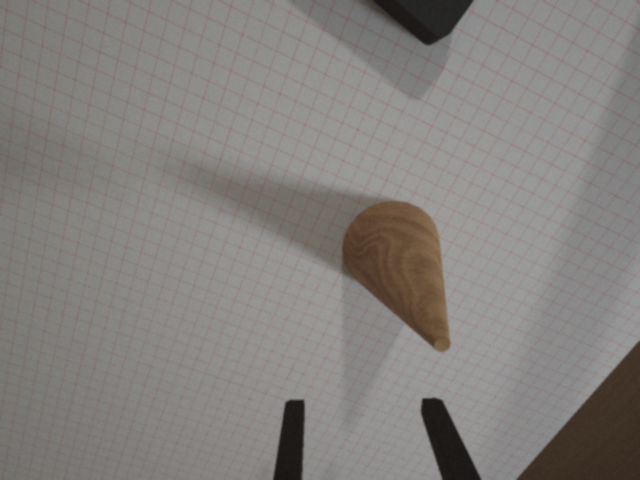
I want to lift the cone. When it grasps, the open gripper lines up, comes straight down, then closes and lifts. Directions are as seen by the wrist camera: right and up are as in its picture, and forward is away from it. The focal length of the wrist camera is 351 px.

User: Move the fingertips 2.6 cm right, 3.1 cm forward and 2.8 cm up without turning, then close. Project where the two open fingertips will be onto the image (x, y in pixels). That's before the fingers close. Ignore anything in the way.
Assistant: (364, 312) and (458, 311)

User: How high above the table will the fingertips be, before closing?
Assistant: 8.1 cm

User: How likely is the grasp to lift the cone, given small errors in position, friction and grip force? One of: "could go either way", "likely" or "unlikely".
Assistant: likely

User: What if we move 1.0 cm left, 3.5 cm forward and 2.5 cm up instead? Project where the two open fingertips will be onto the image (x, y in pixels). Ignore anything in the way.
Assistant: (286, 317) and (377, 316)

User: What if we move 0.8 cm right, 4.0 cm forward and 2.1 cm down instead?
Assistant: (323, 412) and (413, 410)

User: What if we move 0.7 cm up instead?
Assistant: (304, 386) and (421, 385)

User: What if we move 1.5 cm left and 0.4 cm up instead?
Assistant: (263, 395) and (379, 394)
